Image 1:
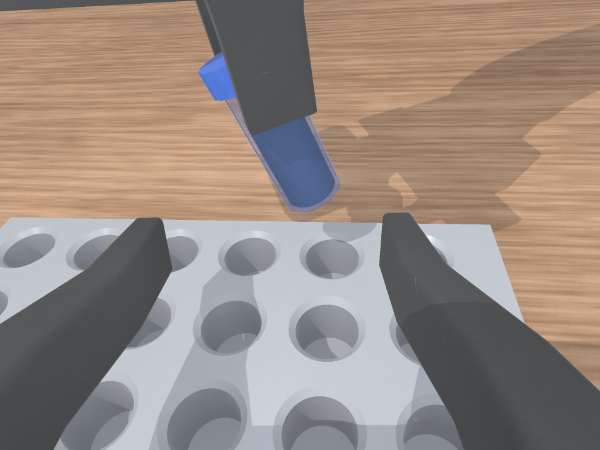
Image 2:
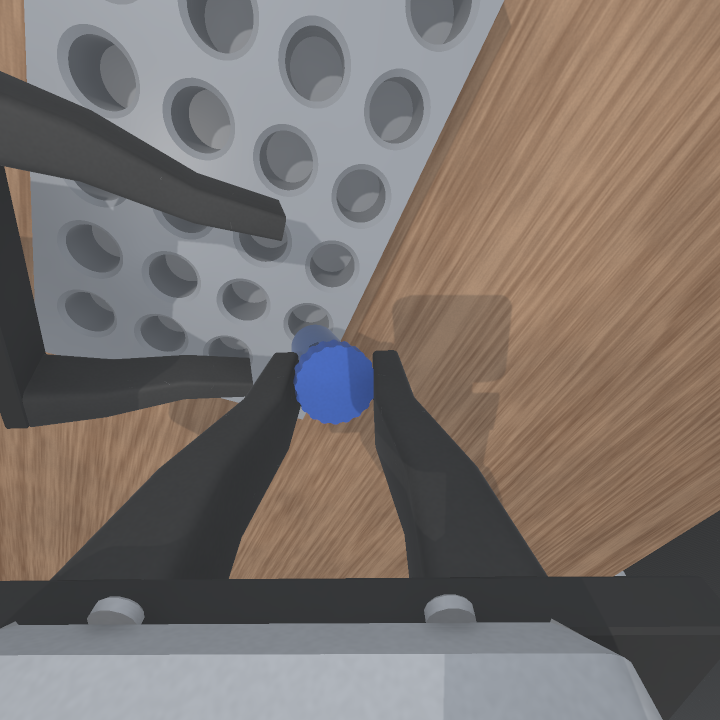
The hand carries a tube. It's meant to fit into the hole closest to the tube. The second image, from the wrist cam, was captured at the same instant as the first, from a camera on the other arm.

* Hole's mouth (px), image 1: [331, 254]
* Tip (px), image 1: [314, 194]
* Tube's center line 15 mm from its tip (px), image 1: [292, 154]
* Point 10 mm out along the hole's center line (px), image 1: [331, 232]
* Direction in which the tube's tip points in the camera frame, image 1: [0.42, 0.72, 0.55]
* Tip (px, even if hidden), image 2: [314, 347]
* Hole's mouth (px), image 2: [308, 325]
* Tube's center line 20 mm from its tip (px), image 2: [322, 360]
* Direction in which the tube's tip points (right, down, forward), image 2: [-0.25, -0.26, 0.93]
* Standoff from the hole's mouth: 24.4 mm
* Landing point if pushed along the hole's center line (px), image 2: [315, 317]
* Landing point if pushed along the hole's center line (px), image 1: [317, 250]
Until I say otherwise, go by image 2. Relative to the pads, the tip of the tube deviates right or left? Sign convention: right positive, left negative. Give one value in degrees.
-15
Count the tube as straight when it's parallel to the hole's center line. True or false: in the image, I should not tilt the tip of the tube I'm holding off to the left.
True
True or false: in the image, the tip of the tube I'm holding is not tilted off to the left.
False
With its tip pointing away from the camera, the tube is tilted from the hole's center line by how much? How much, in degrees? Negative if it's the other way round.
20
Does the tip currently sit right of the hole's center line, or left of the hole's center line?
Right
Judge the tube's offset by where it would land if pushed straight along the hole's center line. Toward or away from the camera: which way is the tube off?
Toward the camera
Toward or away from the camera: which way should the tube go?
Away from the camera
